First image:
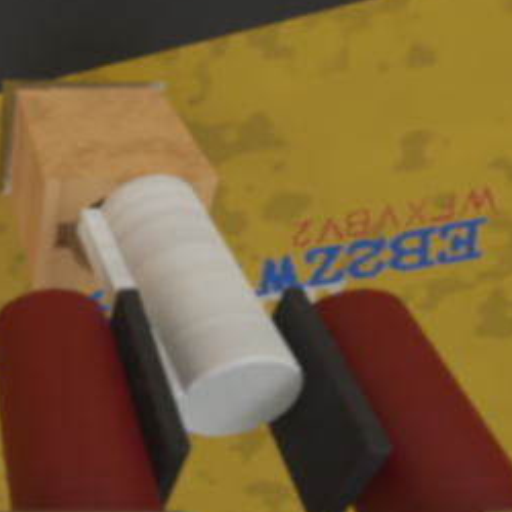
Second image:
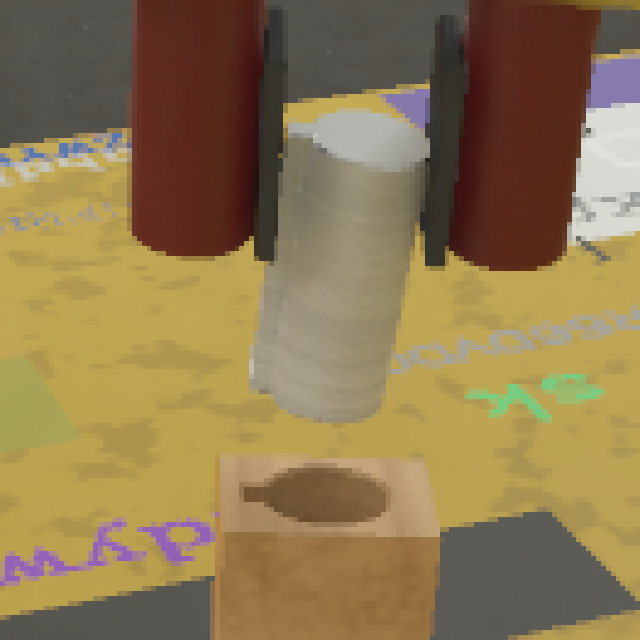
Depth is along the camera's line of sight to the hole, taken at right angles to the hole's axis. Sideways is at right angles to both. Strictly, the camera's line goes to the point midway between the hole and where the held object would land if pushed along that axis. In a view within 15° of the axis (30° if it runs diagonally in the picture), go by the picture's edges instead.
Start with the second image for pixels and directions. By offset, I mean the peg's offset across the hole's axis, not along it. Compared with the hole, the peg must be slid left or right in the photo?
Right
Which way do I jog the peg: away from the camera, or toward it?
toward
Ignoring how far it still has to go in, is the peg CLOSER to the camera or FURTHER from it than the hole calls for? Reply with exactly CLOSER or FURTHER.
FURTHER
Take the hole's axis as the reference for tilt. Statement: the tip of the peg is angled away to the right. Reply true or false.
false
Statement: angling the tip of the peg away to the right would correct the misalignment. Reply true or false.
true
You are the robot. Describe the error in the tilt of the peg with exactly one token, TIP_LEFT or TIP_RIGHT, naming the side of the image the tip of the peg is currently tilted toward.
TIP_LEFT
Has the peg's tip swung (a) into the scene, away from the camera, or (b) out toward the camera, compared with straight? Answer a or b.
a
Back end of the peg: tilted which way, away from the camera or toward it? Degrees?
Toward the camera, 7°
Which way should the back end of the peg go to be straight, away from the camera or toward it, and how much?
Away from the camera, 7 degrees.
